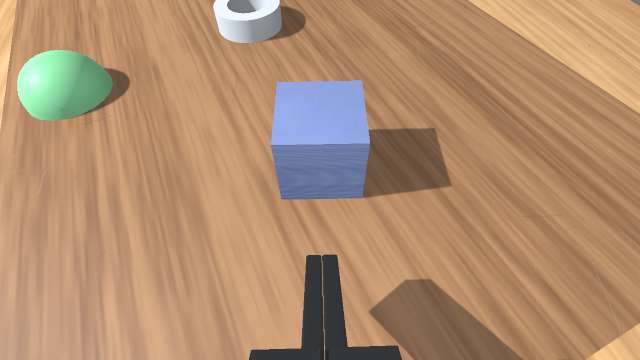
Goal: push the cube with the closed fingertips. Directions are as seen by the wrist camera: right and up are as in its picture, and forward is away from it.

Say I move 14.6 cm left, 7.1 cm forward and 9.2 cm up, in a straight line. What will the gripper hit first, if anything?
Nothing
